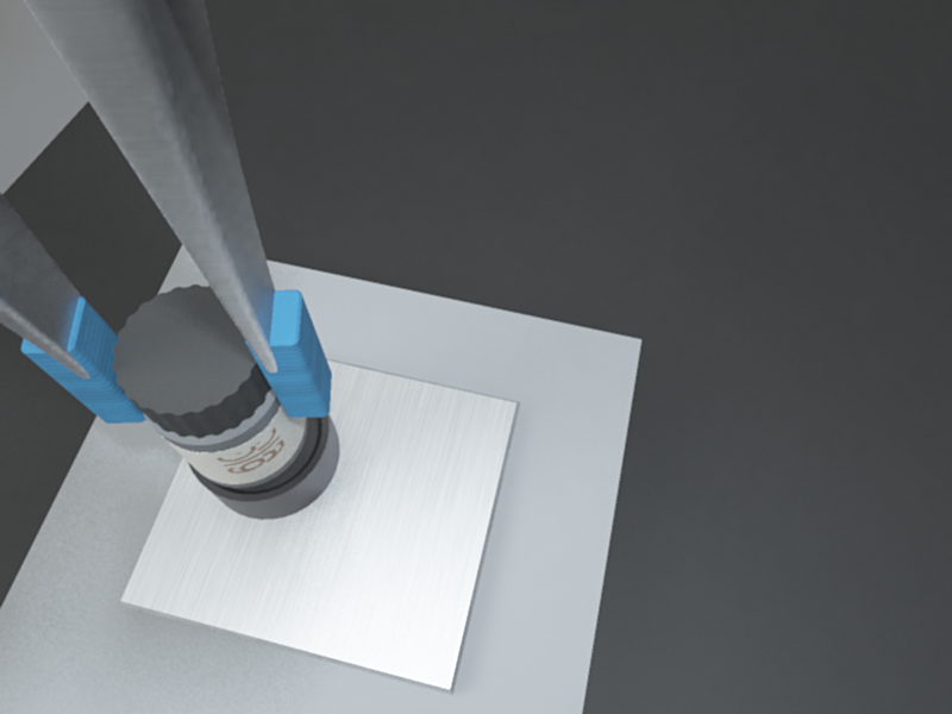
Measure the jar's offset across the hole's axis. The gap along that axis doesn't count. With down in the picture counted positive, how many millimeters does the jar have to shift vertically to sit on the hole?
-4.0 mm
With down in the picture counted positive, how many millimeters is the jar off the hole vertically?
4.0 mm
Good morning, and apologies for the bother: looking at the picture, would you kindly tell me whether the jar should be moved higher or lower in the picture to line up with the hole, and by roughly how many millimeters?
Higher, by 4.0 mm
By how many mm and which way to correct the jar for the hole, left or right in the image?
1.2 mm left
